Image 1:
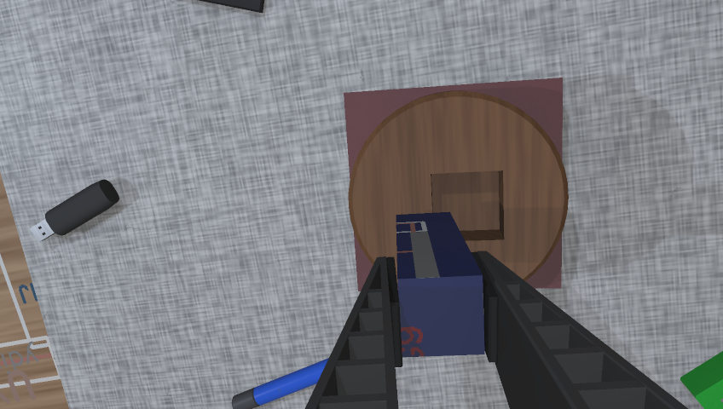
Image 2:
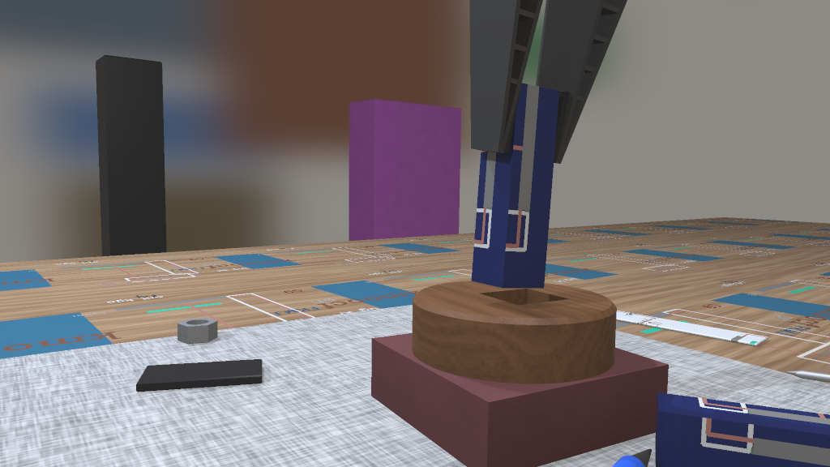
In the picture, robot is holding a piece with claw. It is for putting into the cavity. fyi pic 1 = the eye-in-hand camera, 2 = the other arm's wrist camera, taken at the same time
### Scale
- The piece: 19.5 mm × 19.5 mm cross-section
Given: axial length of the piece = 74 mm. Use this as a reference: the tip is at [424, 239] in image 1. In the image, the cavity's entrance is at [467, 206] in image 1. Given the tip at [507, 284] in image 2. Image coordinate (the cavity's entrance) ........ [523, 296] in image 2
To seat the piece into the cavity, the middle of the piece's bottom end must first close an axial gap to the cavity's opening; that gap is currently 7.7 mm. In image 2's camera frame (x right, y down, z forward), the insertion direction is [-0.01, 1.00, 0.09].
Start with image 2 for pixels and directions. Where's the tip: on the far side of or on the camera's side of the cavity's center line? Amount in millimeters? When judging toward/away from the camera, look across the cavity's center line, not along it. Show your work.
Image 2: tip at [507, 284], cavity at [523, 296]
Image 1: tip at [424, 239], cavity at [467, 206]
Let g be the gap along the axis, d the offset away from image 2's camera, and s the offset to the right in image 2
s ≈ -6.4 mm
In image 2 it looks 4.1 mm out along the axis: 0.98 g + 0.19 d = 4.1
In image 1 it looks -18.1 mm across the axis (right is positive): 0.78 d + 0.62 s = -18.1
Solving: g = 7.7 mm, d = -18.1 mm
Answer: Camera's side, 18.1 mm
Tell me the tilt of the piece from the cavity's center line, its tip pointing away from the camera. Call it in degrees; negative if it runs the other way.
-4
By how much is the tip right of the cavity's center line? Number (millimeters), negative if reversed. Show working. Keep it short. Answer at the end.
Tip at [507, 284], cavity at [523, 296]
Gap along the axis ≈ 7.7 mm
Pushed straight in, it lands at [506, 304]
Its miss has a component of 16.5 px left
Scale that way ≈ 2.56 px/mm
Offset = 16.5 / 2.56 = 6.4 mm
Answer: -6.4
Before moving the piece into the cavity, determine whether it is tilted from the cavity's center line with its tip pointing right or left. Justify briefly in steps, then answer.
Tip at [507, 284]
50 mm back along its center line: [517, 153]
If it were straight, that would be at [510, 152]
The difference has a component of 6.2 px right
At about 2.69 px/mm, that's 6.2 / 2.69 = 2.3 mm
Its rear end leans asin(2.3 / 50) = 3° that way, so its tip points left
Answer: Left
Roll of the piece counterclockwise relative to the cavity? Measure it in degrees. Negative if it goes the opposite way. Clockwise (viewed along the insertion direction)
0
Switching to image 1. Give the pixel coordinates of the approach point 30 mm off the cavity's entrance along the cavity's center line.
[472, 227]
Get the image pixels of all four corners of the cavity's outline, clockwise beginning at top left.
[430, 173], [503, 170], [504, 239], [433, 241]
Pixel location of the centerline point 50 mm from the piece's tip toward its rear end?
[434, 284]
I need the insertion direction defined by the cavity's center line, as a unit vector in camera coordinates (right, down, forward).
[0.13, -0.21, 0.97]
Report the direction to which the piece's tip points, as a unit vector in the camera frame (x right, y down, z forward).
[0.06, -0.18, 0.98]
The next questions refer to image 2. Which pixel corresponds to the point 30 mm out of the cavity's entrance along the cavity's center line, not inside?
[525, 223]
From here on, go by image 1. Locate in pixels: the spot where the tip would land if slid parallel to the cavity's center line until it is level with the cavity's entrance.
[424, 233]
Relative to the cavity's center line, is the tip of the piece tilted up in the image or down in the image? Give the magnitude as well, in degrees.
Down, 2°
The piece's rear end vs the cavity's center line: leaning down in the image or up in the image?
Up
